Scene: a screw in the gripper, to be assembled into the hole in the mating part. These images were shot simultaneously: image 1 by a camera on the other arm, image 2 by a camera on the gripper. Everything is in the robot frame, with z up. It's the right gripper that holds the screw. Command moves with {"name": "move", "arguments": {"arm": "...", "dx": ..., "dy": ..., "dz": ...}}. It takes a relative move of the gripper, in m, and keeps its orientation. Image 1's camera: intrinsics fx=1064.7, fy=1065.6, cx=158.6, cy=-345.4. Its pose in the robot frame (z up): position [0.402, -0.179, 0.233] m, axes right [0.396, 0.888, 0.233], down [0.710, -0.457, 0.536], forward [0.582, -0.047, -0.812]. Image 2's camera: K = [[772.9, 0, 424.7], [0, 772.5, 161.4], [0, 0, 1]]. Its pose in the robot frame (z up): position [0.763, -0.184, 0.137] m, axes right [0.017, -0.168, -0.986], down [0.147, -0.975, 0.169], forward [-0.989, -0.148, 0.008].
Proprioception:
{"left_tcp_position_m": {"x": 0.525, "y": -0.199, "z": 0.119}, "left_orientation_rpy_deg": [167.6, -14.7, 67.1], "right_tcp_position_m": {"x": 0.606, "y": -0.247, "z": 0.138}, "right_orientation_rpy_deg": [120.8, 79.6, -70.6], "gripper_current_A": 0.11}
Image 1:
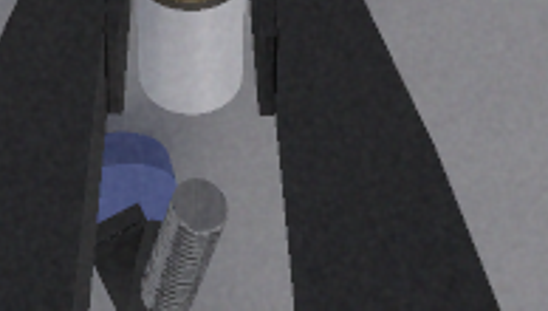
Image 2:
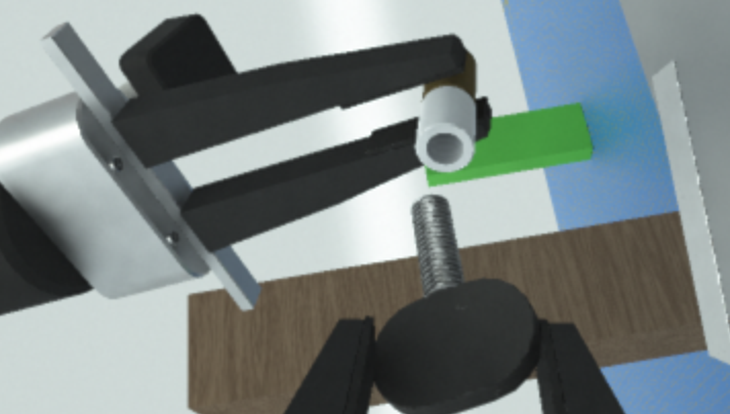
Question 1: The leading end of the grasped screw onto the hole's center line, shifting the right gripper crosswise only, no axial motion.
{"name": "move", "arguments": {"arm": "right", "dx": 0.000, "dy": -0.001, "dz": -0.002}}
